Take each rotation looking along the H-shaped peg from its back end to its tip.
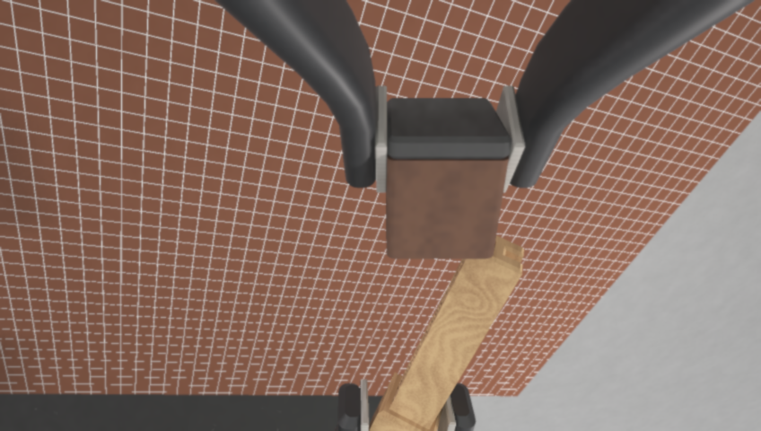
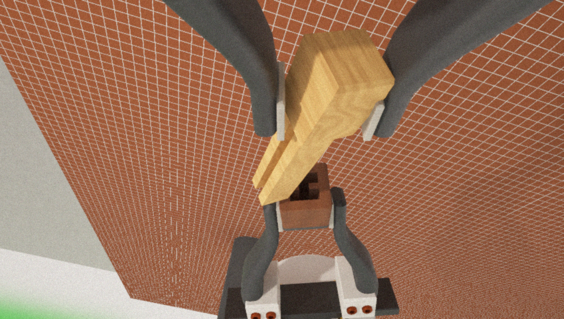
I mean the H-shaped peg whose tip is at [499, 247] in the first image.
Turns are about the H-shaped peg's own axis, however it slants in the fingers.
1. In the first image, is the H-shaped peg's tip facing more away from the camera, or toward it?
Toward

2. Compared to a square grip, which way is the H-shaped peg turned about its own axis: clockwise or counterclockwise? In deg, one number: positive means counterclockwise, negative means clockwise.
22
